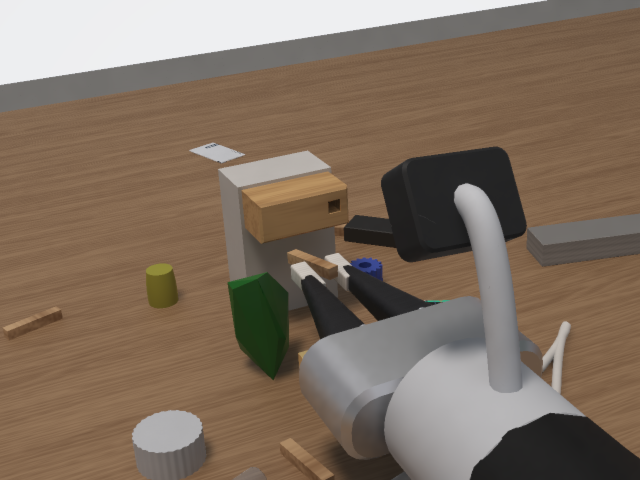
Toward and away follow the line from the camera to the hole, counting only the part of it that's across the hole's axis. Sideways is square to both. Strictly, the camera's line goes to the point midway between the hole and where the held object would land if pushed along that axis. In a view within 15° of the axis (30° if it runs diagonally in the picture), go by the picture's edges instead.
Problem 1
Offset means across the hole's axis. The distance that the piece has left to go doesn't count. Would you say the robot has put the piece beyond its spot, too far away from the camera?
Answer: No
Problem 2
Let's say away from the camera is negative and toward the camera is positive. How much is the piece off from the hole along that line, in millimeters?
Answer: +5.8 mm
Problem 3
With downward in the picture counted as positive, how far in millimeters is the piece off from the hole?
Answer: +41.0 mm
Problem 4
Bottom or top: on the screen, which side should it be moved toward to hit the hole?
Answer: top
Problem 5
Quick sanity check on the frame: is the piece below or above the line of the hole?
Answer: Below
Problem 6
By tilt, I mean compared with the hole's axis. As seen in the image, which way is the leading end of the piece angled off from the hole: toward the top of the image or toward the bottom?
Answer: bottom
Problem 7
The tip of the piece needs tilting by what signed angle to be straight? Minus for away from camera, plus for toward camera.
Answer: -7°
